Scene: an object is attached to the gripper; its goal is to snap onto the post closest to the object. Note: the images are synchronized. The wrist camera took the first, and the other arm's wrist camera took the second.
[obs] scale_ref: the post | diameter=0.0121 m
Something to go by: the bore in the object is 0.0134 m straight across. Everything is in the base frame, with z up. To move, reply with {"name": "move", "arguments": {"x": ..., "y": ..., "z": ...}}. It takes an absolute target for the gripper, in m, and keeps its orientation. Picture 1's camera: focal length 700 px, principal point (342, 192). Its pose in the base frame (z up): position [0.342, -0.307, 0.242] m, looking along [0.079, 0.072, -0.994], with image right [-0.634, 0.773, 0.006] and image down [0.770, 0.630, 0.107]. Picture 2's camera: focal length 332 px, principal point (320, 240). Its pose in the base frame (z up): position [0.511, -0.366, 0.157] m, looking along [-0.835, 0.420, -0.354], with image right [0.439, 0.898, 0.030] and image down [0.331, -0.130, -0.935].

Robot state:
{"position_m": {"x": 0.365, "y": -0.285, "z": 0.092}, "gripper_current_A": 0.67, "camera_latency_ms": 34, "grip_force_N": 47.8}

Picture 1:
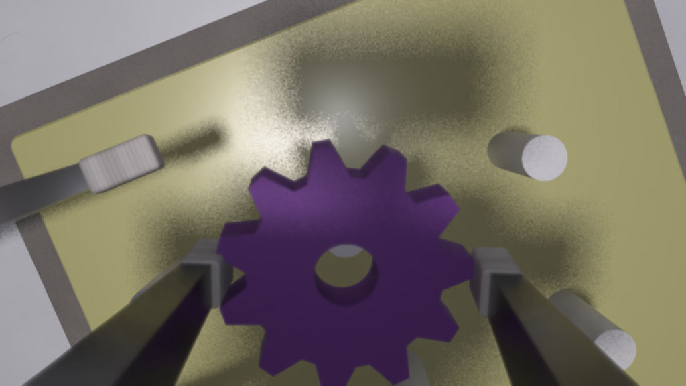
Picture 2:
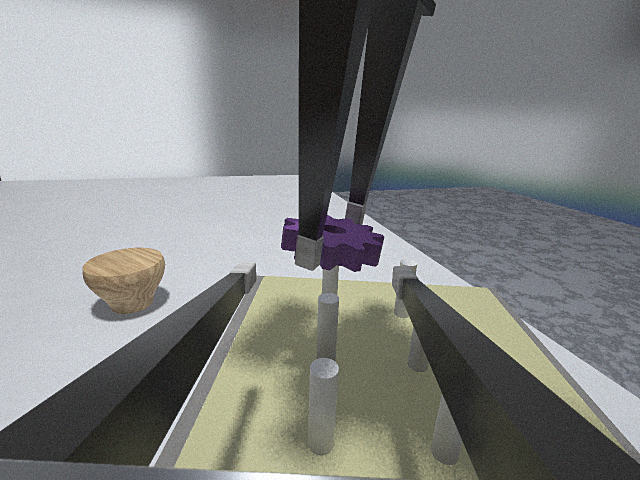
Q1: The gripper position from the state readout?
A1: {"x": 0.365, "y": -0.285, "z": 0.092}

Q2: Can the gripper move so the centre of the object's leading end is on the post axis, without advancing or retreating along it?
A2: {"name": "move", "arguments": {"x": 0.364, "y": -0.284, "z": 0.092}}

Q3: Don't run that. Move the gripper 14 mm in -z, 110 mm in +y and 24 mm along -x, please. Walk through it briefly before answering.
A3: Now at {"x": 0.365, "y": -0.285, "z": 0.092}
Move by {"x": -0.024, "y": 0.110, "z": -0.014}
x: 0.365 - 0.024 = 0.341
y: -0.285 + 0.110 = -0.175
z: 0.092 - 0.014 = 0.078
=> {"name": "move", "arguments": {"x": 0.341, "y": -0.175, "z": 0.078}}
